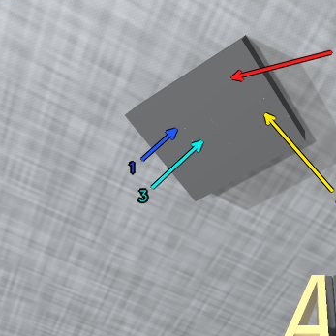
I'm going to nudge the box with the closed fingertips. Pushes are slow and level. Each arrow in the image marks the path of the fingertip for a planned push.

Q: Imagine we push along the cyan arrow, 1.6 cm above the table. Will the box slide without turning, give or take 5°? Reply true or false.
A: true
